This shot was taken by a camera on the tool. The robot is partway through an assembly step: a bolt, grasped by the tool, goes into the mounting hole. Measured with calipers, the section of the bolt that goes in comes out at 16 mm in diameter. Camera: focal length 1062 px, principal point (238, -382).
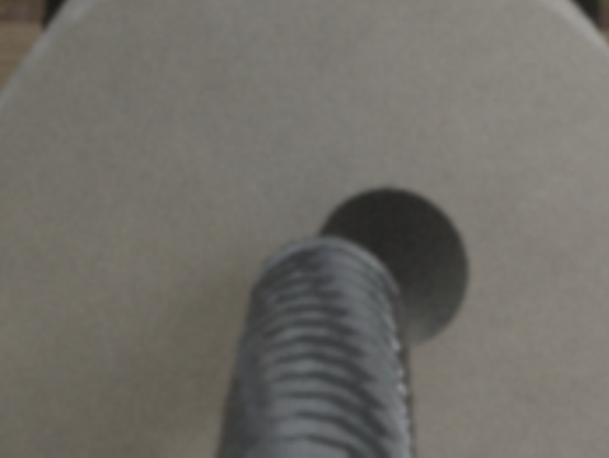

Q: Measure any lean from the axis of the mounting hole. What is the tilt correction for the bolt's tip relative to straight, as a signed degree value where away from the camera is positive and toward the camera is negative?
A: -3°
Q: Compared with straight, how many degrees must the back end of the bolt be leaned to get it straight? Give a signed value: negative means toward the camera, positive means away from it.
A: +3°
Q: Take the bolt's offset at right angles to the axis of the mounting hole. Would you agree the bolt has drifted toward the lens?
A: Yes
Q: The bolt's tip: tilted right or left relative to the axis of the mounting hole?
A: right
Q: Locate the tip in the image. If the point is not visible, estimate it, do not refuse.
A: (326, 317)
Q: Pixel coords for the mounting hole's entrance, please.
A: (389, 268)
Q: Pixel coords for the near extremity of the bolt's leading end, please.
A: (319, 239)
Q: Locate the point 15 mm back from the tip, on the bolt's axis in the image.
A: (319, 411)
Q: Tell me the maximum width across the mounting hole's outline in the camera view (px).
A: 164 px
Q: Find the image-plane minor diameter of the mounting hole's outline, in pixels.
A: 155 px
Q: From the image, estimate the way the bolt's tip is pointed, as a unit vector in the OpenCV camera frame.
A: [0.12, 0.12, 0.99]
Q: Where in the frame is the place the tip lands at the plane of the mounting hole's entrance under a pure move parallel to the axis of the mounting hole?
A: (324, 266)
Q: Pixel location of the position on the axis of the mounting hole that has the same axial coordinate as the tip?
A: (398, 319)
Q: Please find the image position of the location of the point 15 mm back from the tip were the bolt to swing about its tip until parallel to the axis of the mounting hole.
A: (331, 421)
